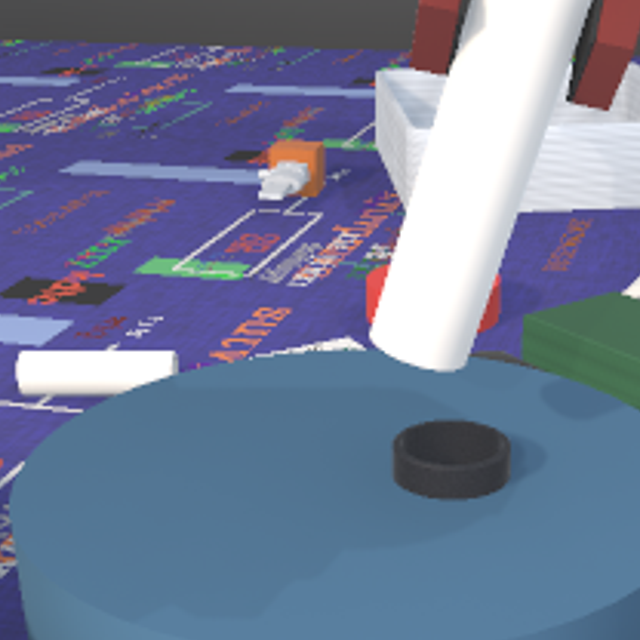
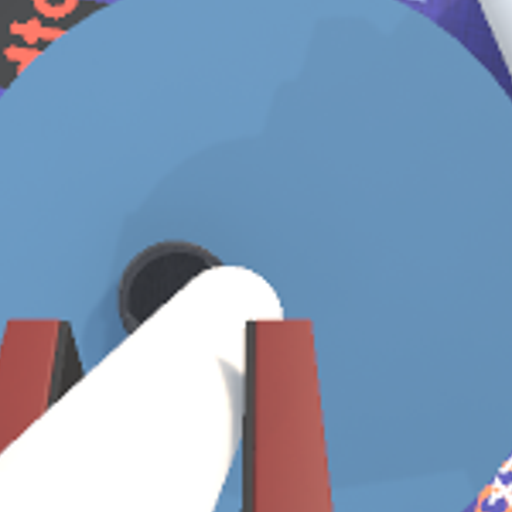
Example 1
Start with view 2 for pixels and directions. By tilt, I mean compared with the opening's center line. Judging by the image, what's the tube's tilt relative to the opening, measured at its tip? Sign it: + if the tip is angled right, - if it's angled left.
17°
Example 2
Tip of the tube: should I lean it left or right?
Left.
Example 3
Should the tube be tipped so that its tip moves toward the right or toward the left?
Its tip should move toward the left.
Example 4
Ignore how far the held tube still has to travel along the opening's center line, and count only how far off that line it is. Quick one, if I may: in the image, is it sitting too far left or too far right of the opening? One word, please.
right
